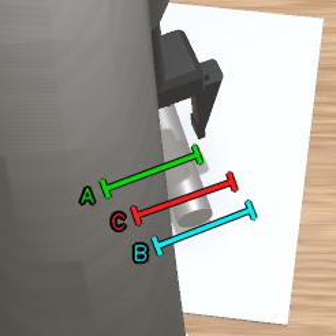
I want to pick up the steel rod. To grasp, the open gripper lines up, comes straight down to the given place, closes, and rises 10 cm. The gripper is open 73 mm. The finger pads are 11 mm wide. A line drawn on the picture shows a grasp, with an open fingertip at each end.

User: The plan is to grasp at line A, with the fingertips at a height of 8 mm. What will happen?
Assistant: It's held firmly, and lifts cleanly.
